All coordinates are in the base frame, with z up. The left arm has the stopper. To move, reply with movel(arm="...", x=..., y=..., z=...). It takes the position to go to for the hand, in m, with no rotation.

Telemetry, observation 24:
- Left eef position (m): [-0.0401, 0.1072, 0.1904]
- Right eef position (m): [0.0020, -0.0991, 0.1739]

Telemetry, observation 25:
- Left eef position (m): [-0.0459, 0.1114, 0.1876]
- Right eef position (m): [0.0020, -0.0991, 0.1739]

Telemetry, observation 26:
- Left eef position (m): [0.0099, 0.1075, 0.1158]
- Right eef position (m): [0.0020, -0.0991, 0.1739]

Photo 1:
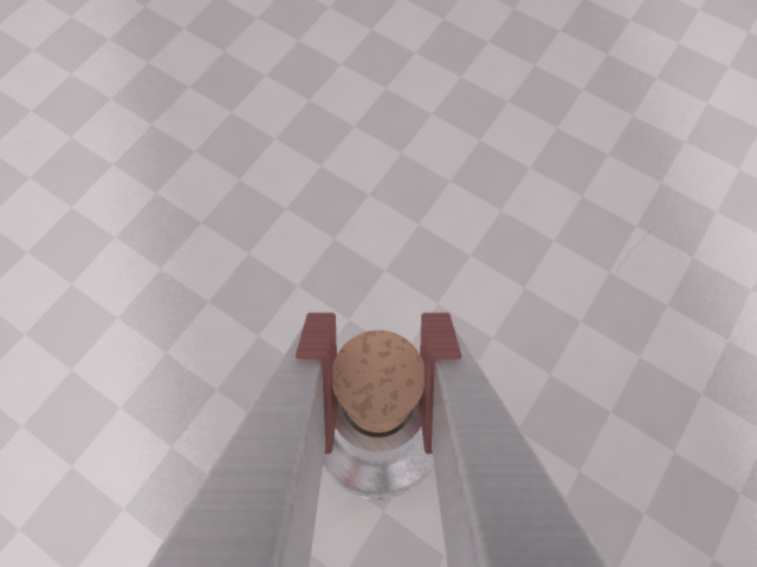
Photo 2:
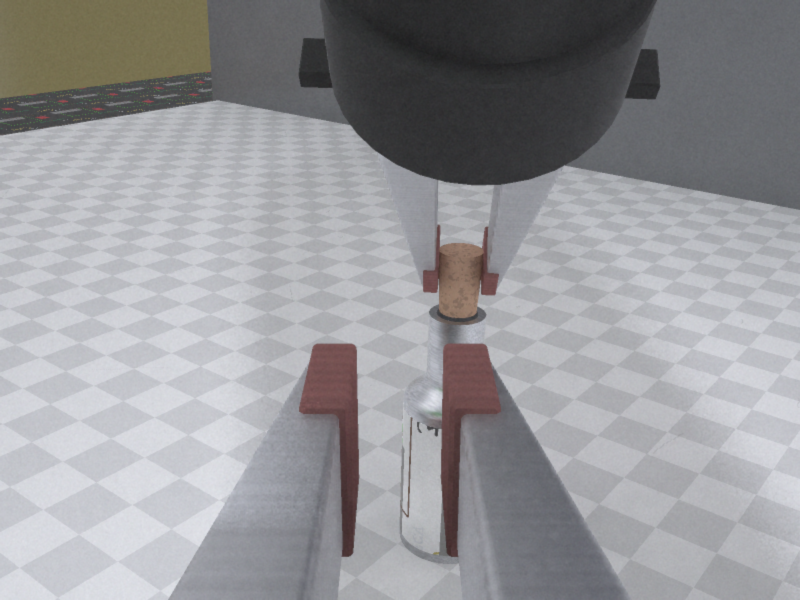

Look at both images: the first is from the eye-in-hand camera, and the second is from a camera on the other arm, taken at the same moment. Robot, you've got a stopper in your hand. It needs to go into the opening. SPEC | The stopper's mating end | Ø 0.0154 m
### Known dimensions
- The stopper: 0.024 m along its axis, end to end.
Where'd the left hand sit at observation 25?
[-0.0459, 0.1114, 0.1876]
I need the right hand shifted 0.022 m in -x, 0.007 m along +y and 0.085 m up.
movel(arm="right", x=-0.0200, y=-0.0921, z=0.2589)
